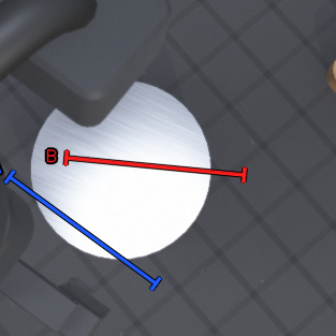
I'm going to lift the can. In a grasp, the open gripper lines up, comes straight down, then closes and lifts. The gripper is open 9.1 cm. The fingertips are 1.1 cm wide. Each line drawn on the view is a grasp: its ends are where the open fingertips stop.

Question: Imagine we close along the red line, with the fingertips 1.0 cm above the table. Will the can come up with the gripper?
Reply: No
